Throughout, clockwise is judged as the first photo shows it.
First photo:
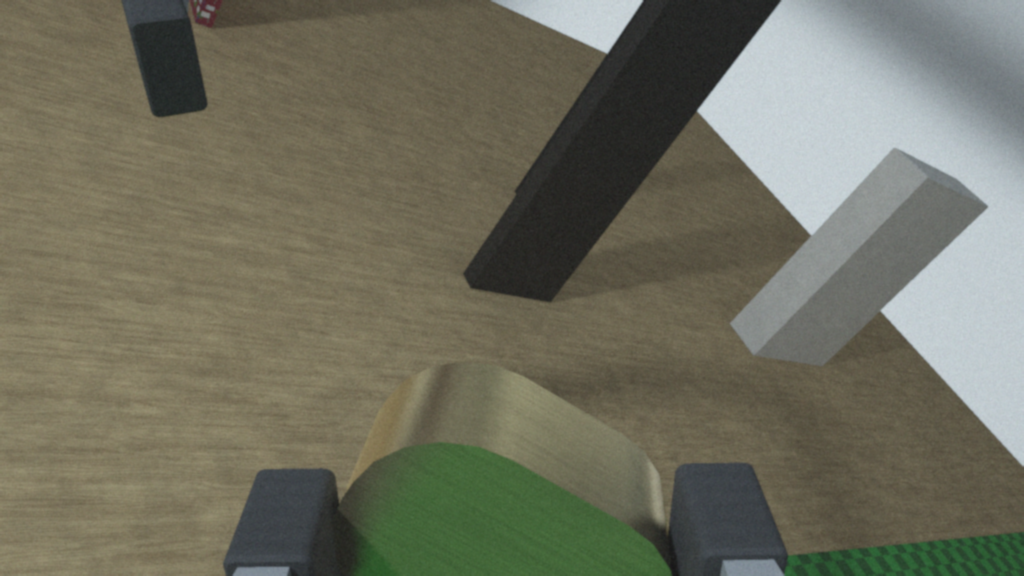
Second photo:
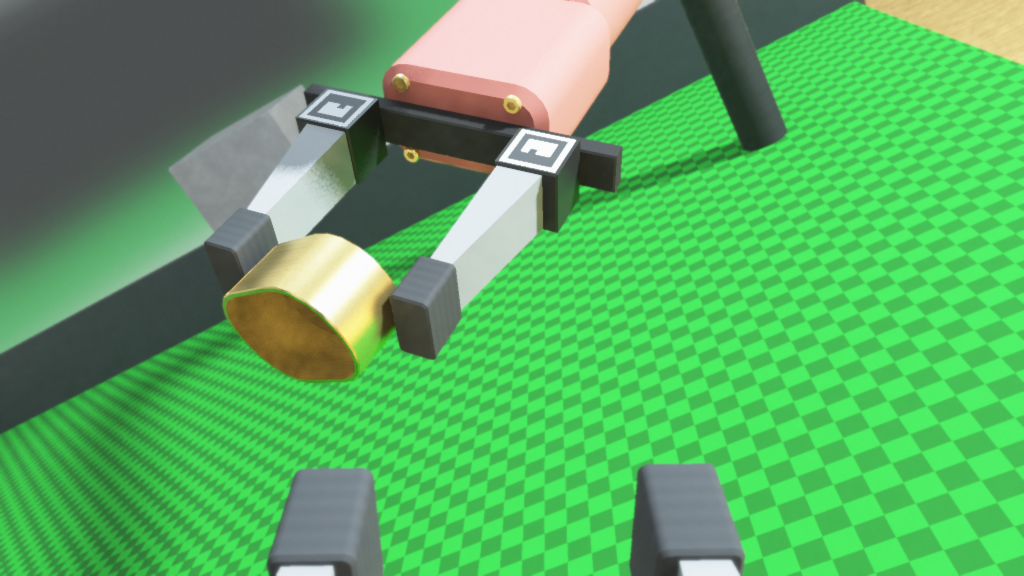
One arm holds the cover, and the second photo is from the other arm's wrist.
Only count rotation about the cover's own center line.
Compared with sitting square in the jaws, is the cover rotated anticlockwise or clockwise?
Clockwise

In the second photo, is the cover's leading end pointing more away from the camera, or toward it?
Toward

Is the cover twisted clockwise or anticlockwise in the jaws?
Clockwise
